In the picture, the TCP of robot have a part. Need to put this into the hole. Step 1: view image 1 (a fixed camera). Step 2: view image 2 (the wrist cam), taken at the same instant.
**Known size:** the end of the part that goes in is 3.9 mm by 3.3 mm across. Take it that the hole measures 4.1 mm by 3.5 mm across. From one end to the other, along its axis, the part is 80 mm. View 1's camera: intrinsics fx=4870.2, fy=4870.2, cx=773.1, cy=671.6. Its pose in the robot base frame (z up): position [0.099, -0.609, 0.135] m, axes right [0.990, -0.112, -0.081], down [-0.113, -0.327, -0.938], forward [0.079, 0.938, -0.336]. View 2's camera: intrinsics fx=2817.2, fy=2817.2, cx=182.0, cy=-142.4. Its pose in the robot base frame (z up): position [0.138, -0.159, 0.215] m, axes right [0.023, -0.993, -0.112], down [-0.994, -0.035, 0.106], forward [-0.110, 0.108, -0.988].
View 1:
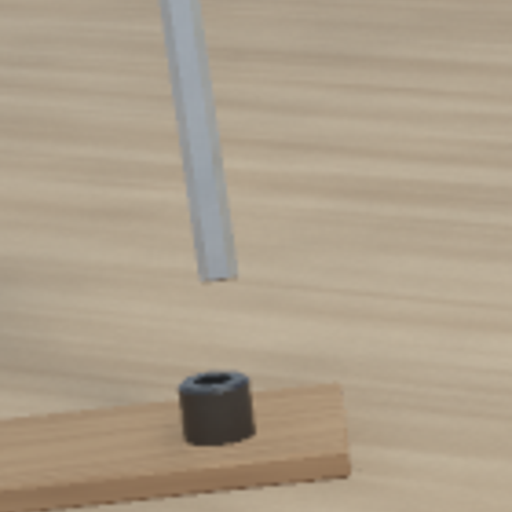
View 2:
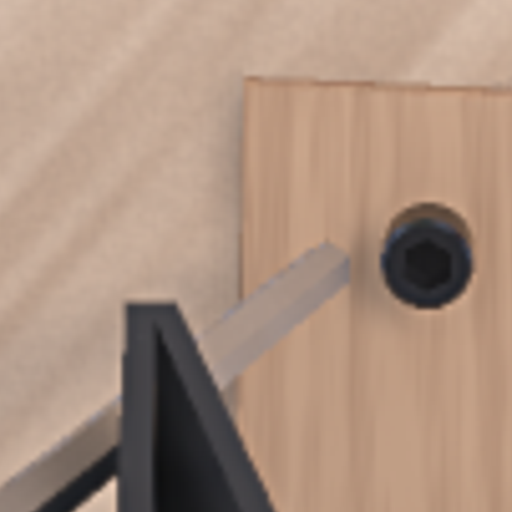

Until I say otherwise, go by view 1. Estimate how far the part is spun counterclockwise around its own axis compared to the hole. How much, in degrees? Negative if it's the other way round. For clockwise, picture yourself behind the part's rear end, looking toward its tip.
1.4
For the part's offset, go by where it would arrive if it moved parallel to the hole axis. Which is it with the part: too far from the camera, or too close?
Too far from the camera, 6.8 mm.
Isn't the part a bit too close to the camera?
No
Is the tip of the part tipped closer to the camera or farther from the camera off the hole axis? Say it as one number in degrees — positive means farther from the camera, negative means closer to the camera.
-15.0
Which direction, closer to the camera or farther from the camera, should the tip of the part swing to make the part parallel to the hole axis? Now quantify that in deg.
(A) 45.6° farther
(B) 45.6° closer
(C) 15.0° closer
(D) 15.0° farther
D
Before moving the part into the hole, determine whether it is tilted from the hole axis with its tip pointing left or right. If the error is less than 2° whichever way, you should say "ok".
ok
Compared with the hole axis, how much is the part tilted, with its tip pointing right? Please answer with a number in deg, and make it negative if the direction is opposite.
1.1
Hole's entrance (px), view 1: [213, 379]
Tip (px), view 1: [219, 281]
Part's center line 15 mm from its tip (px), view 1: [197, 126]
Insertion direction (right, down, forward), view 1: [0.08, 0.94, 0.34]
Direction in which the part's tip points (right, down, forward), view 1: [0.13, 0.99, 0.08]
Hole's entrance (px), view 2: [426, 265]
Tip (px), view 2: [328, 265]
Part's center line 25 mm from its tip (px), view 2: [204, 365]
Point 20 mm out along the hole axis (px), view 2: [419, 339]
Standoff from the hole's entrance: 7.8 mm
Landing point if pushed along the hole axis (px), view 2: [335, 239]
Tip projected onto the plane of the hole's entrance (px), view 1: [229, 358]
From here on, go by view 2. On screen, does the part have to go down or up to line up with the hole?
Down
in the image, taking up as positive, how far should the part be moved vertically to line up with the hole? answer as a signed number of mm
-1.8 mm
